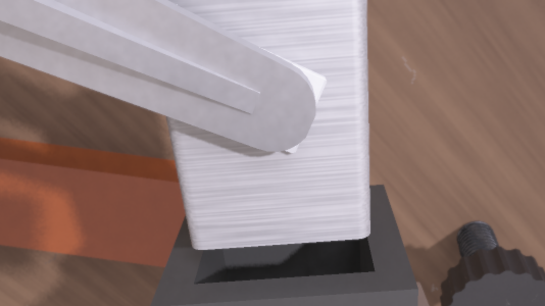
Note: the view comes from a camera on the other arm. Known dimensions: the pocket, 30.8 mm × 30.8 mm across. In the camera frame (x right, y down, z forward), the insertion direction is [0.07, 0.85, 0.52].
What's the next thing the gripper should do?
It's lined up and straight, so slide it straight in.
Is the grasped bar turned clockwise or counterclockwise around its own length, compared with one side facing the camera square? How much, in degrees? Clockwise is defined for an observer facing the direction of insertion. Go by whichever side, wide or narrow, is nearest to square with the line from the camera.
4 deg clockwise
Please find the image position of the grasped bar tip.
[282, 206]
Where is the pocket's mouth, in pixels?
[285, 235]
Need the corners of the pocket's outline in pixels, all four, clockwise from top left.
[215, 207], [358, 197], [375, 271], [193, 284]
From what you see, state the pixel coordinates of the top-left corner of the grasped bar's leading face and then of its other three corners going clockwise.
[212, 181], [356, 170], [371, 238], [189, 250]
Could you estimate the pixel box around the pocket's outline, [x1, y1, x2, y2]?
[193, 197, 375, 284]
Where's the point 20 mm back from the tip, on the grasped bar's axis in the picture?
[271, 97]
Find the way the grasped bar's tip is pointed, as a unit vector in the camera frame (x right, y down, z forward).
[0.07, 0.85, 0.52]
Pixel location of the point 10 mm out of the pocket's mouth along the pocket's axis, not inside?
[280, 187]
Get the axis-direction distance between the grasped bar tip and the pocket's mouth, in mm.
6.2
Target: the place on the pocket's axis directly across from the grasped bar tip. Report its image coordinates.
[282, 206]
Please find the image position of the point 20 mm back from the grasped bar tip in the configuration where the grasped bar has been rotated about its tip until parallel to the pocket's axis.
[271, 97]
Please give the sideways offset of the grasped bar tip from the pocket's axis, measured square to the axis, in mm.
0.0
